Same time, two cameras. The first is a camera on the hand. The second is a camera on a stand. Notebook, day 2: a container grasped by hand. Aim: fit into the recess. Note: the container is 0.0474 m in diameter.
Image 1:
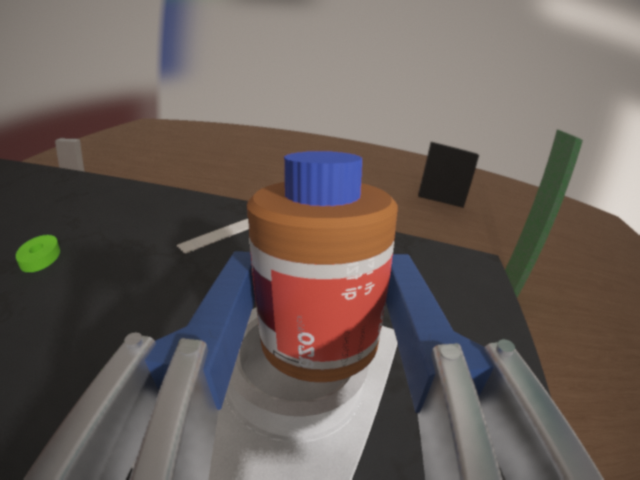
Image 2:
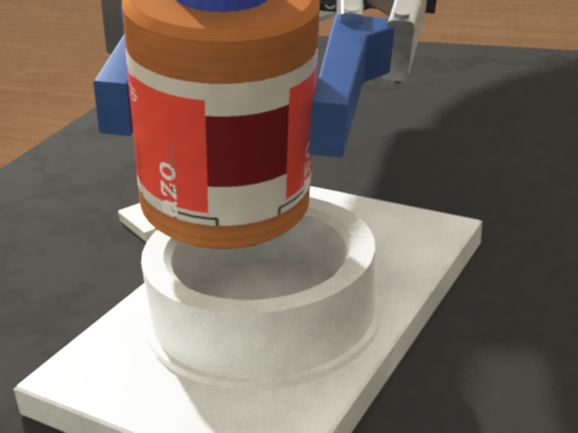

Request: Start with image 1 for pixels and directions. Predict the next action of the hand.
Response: Tilt the container's upper end 6° right and 6° toward the camera, pivoting on its lower end. Shift the container 9.5 mm left and 3.2 mm away from the camera. Then push it straight in.
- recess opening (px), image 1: (295, 350)
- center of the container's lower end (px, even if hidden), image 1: (319, 341)
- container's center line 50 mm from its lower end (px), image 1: (321, 226)
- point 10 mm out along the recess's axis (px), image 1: (297, 335)
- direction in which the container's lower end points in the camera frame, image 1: [-0.01, 0.91, 0.41]
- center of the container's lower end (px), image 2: (225, 201)
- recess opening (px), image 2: (258, 246)
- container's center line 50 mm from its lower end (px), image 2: (222, 35)
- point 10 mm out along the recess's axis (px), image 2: (255, 215)
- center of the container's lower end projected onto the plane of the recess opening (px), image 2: (228, 238)
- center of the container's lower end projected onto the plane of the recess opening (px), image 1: (316, 359)

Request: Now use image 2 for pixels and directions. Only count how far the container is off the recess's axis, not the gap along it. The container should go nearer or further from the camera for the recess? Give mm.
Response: Nearer, 5.8 mm.

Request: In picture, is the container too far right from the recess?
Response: No
